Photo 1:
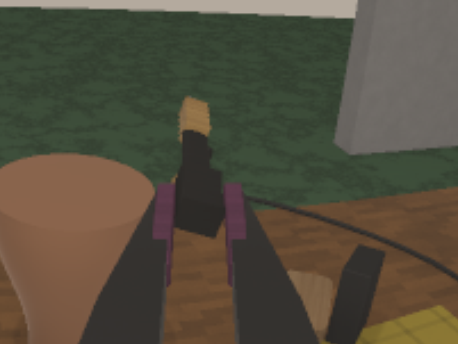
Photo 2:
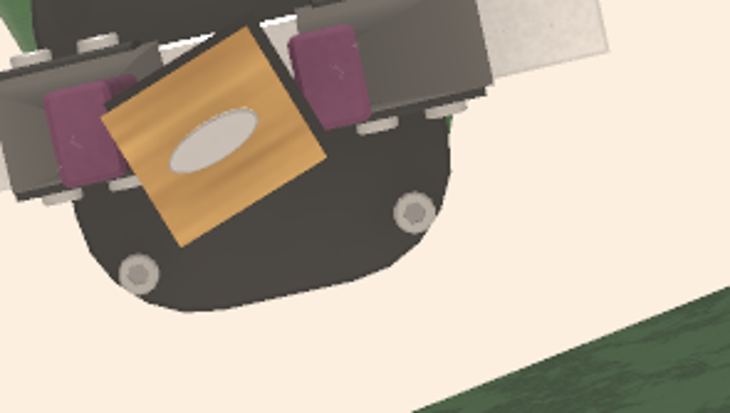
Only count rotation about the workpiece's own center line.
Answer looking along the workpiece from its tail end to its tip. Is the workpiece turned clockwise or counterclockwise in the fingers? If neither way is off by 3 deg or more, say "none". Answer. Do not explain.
clockwise
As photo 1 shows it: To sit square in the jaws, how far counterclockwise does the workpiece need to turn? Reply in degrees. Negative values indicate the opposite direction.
19
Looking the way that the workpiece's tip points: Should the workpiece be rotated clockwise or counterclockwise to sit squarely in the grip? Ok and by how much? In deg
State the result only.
counterclockwise, 19 deg
